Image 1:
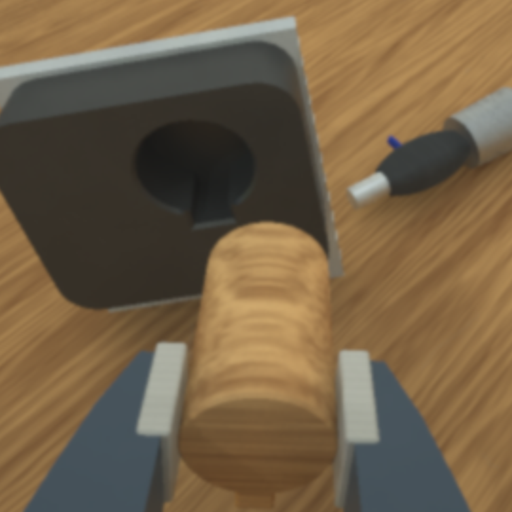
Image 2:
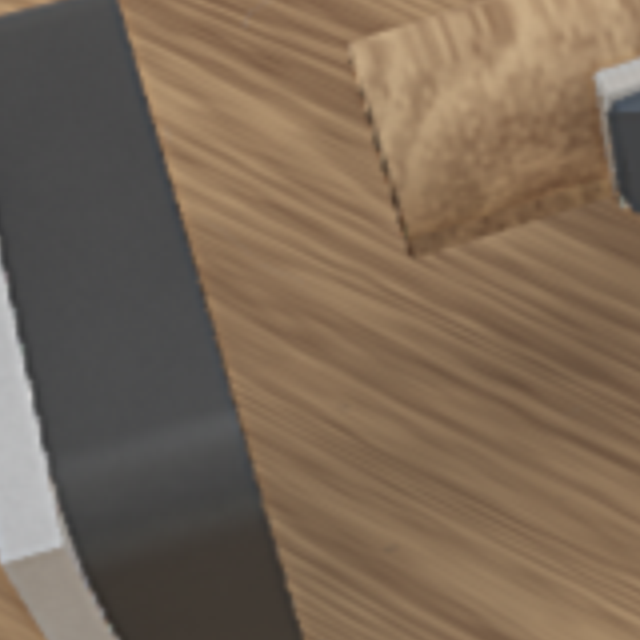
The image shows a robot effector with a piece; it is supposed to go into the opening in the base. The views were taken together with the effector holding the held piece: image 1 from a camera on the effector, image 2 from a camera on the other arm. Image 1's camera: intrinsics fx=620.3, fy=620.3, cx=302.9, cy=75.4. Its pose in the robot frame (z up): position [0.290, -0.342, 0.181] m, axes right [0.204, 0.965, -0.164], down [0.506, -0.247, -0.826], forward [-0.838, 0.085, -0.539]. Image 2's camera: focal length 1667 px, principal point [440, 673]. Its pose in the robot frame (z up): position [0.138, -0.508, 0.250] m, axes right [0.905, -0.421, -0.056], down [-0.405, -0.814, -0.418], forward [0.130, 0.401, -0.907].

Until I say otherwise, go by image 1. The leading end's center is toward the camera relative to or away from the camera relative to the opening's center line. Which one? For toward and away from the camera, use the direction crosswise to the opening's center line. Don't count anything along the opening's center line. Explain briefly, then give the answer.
Image 1: leading end at [268, 268], opening at [195, 170]
Image 2: leading end at [376, 144], opening at [193, 257]
Let g be the gap along the axis, d the offset away from image 1's camera, and s the offset to the right in image 1
s ≈ 19.5 mm
In image 1 it looks 20.2 mm out along the axis: 0.66 g + 0.75 d - 0.07 s = 20.2
In image 2 it looks 29.2 mm out along the axis: 1.0 g = 29.2
Solving: g = 29.2 mm, d = 3.1 mm
=> Away

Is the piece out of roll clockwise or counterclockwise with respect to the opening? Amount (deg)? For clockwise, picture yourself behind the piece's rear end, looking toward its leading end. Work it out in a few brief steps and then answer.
Across its leading end, its midline runs from [211, 265] to [324, 270]
Matched to the opening, that would run from [213, 275] to [324, 260]
So it's rolled about 14° clockwise
=> Clockwise, 14°
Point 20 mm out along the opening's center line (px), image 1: [187, 226]
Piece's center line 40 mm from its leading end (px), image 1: [258, 435]
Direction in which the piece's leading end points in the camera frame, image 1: [-0.01, -0.45, 0.89]
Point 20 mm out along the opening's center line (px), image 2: [339, 218]
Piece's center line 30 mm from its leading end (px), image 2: [579, 79]
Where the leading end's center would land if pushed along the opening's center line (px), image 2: [176, 197]
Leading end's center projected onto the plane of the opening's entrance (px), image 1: [267, 182]

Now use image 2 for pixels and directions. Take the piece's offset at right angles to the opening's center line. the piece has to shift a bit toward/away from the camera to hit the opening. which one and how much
toward, 18.0 mm

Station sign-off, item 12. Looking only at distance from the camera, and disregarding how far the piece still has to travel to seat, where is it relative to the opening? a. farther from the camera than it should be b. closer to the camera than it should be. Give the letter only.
a
